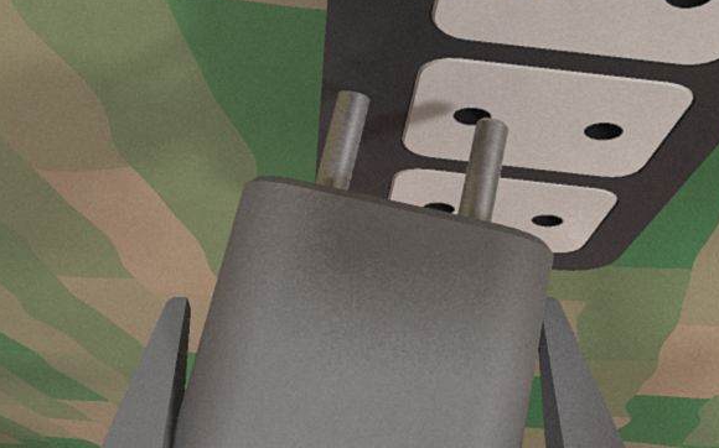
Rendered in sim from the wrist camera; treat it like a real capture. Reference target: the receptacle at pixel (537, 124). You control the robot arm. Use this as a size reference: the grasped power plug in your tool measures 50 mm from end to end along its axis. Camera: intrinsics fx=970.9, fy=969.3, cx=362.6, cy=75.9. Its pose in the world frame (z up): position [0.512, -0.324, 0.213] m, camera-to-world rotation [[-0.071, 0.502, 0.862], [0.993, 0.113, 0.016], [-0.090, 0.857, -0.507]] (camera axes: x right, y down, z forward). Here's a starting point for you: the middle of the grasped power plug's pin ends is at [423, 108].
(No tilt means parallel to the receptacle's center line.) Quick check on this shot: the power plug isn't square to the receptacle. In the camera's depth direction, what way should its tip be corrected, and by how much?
Away from the camera, 10°
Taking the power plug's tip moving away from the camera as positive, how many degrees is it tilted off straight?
-10°
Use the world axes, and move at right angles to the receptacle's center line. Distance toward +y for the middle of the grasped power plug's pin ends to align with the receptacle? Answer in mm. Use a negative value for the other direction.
17
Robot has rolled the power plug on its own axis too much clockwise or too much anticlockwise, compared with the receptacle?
anticlockwise
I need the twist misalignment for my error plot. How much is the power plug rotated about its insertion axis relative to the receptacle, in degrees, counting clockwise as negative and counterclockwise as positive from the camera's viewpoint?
4°
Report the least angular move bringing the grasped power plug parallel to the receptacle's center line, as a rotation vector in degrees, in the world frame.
[-7, -11, 0]
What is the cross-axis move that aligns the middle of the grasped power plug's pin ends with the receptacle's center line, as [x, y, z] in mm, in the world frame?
[7.6, 17.3, 0.0]
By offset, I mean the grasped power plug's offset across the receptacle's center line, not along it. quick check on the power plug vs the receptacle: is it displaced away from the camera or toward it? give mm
toward the camera, 10 mm
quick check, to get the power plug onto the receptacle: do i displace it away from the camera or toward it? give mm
away from the camera, 10 mm
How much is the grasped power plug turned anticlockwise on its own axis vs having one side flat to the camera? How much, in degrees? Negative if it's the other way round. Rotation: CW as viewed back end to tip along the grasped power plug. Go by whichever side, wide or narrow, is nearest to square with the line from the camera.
3
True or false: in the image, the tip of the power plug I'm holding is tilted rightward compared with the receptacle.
True
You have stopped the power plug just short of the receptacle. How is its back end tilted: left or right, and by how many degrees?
Left, 9°
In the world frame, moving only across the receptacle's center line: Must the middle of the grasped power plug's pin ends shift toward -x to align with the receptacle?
no
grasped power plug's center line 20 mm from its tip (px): [391, 252]
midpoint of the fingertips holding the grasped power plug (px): [363, 302]
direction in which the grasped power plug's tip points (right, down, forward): [0.23, -0.91, 0.33]
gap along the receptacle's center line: 4 mm
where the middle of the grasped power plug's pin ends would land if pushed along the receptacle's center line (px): [425, 84]
